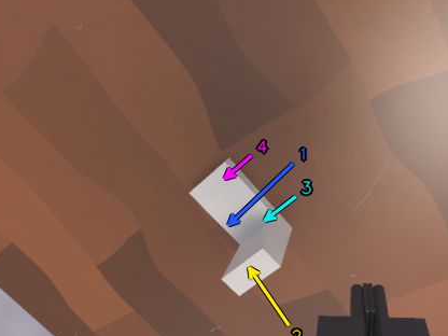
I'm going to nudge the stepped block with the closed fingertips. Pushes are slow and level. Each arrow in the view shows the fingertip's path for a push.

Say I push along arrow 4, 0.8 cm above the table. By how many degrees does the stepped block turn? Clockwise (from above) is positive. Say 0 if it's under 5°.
-24
